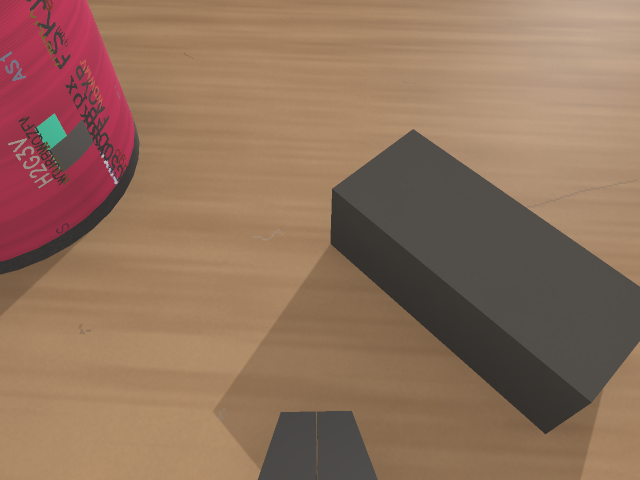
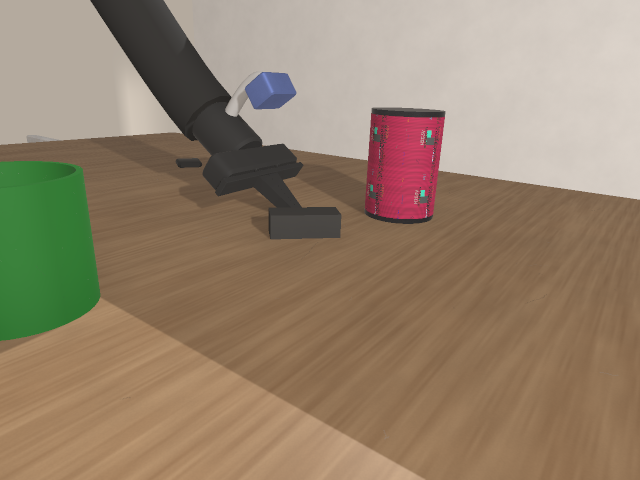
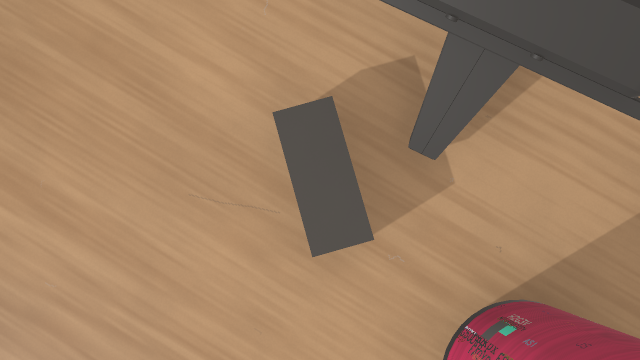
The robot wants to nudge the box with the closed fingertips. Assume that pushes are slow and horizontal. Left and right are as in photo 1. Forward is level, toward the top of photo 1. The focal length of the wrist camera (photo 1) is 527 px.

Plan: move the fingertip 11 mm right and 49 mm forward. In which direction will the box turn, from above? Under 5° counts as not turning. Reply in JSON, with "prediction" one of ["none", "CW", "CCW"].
{"prediction": "CW"}

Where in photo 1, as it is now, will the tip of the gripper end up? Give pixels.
(363, 228)

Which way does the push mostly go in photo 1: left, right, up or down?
up

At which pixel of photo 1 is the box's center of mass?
(474, 270)

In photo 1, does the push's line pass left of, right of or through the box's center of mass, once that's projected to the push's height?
Left of it
